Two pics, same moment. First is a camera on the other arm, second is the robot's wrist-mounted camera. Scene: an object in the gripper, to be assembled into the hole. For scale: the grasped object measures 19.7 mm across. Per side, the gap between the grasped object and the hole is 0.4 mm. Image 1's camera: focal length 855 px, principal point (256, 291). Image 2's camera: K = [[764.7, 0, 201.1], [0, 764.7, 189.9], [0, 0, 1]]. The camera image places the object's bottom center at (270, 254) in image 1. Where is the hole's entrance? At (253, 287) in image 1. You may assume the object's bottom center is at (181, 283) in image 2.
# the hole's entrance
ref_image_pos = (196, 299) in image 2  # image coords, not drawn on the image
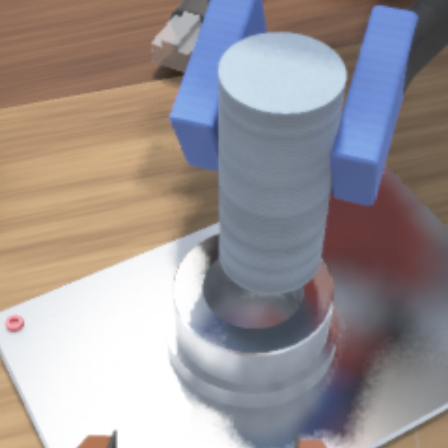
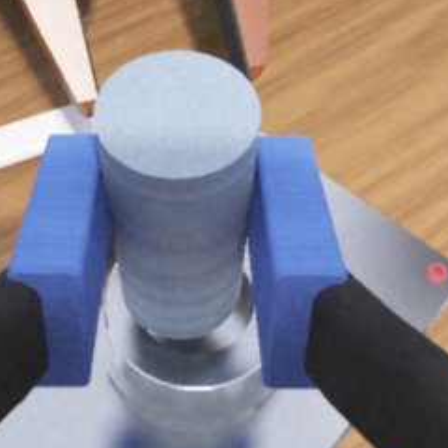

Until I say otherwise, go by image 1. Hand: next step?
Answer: Shift the object 0.003 m to the left and 0.001 m toward the viewer. Then push it straight in.
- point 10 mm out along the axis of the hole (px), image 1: (255, 255)
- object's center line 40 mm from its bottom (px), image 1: (281, 89)
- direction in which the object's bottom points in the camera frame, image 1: [-0.03, 0.61, 0.79]
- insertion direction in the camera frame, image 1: [-0.03, 0.61, 0.79]
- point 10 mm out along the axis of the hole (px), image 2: (196, 272)
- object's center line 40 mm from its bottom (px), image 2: (177, 129)
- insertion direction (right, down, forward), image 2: [-0.01, 0.57, 0.82]
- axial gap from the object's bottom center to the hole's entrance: 0.009 m
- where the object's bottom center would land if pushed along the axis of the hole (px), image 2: (181, 308)
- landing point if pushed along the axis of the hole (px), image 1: (268, 283)
